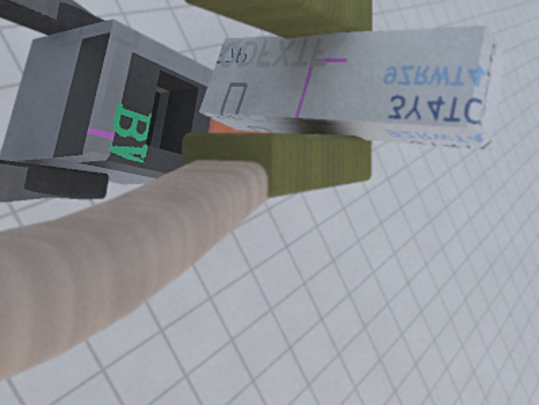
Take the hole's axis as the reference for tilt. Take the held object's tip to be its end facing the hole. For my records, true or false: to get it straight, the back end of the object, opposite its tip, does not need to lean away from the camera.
False
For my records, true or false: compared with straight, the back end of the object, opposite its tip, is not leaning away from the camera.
True
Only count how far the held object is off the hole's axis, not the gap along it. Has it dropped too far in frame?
No
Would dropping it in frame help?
Yes
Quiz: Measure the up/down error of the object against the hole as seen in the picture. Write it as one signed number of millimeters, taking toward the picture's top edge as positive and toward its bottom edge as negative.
+4.7 mm
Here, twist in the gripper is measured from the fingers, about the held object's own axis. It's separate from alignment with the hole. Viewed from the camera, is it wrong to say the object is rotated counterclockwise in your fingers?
Yes
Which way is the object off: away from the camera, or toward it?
away
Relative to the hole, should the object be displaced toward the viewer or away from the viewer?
Toward the viewer
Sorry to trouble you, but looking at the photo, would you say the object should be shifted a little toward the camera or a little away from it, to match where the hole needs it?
toward
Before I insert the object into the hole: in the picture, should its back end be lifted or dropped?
Lifted
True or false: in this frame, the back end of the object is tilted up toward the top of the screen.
False
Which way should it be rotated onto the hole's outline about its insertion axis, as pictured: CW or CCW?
CCW
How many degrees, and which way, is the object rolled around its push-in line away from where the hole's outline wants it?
4° clockwise.
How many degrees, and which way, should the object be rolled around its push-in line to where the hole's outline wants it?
4° counterclockwise.
